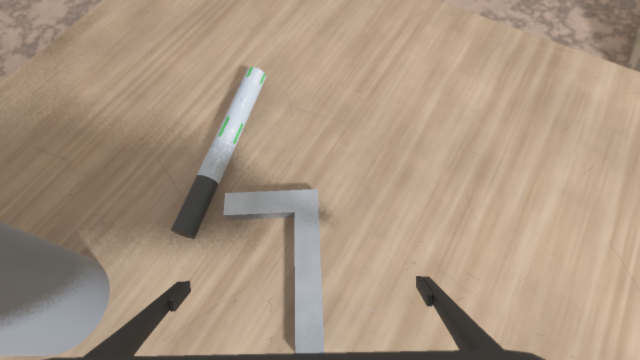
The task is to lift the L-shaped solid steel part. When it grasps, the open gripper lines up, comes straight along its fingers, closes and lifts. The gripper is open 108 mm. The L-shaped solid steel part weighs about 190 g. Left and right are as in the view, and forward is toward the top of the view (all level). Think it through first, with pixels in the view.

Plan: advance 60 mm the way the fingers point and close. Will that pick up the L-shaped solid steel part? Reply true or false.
Open fingertips: [224, 244] and [392, 240]
Their height above the table: 6 mm
Way in: clear.
The fingers overlap it by 7 mm from their tips.
Width at the pads: 15 mm
Once gripped, the pads press on it head-on.
Weight: about 190 g
Center of mass: [292, 245]
The pads can hold that.
Answer: true
